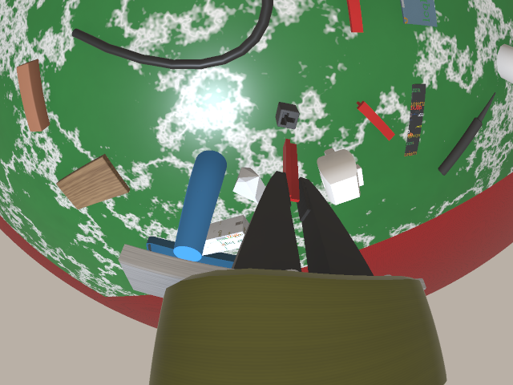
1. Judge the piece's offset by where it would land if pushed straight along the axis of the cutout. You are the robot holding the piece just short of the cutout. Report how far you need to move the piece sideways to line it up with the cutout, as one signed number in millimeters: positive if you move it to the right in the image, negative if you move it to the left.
+4 mm
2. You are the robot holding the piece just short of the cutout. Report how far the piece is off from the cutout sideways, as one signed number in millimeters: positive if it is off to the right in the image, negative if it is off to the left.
-4 mm
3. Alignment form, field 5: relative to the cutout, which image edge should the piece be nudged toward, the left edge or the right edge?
Right edge
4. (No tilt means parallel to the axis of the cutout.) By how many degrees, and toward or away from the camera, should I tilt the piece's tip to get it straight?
8 degrees, away from the camera.
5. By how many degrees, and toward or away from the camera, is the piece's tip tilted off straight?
8 degrees, toward the camera.
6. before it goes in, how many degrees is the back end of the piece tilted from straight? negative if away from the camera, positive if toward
-8°
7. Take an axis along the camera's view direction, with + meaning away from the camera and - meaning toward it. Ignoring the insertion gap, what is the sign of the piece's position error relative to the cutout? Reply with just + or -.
+
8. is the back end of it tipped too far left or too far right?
left
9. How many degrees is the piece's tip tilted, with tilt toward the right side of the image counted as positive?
8°
